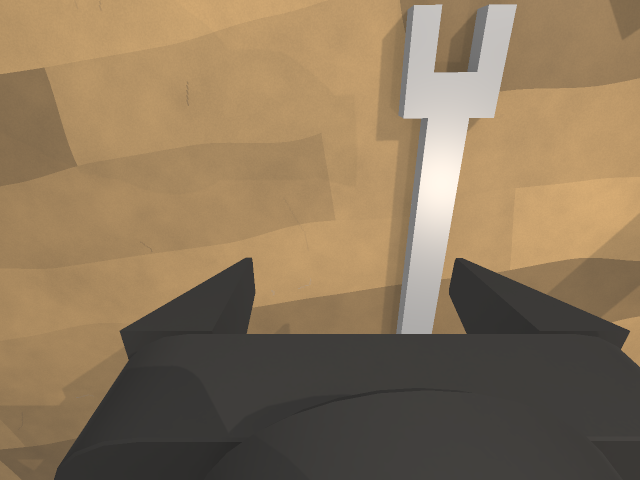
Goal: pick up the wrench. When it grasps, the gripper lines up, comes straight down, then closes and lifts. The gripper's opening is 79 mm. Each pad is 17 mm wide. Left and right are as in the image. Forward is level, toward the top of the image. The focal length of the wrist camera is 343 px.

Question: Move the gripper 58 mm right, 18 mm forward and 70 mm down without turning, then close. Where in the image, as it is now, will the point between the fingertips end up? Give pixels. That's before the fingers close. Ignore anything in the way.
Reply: [446, 181]

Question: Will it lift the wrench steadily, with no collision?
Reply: Yes.

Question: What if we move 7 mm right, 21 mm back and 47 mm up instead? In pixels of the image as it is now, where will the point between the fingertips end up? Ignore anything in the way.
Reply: [387, 417]

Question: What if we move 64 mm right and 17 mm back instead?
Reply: [503, 308]

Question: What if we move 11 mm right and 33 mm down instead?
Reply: [368, 239]

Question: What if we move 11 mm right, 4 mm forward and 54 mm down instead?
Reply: [365, 215]

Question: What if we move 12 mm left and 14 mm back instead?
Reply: [322, 303]

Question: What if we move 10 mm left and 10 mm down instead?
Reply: [328, 263]

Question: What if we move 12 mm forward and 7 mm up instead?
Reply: [356, 256]
